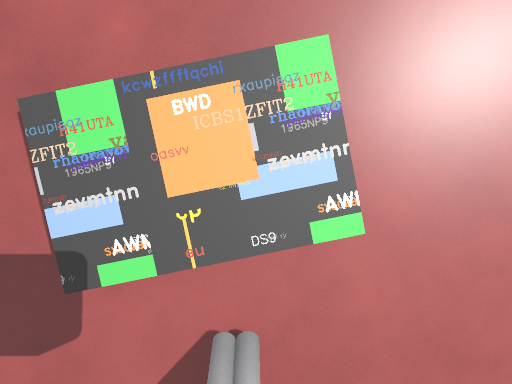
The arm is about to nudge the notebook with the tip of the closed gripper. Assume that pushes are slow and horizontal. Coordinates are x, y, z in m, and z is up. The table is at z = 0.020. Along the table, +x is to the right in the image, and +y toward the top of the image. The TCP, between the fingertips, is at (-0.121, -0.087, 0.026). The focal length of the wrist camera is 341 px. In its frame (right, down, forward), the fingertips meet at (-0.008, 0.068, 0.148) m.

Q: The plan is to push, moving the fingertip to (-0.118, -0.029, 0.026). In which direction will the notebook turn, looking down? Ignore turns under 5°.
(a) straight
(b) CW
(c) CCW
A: c

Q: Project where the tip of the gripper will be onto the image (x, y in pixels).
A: (242, 216)

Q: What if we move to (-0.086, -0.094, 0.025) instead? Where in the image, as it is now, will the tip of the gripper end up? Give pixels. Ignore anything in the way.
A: (316, 364)
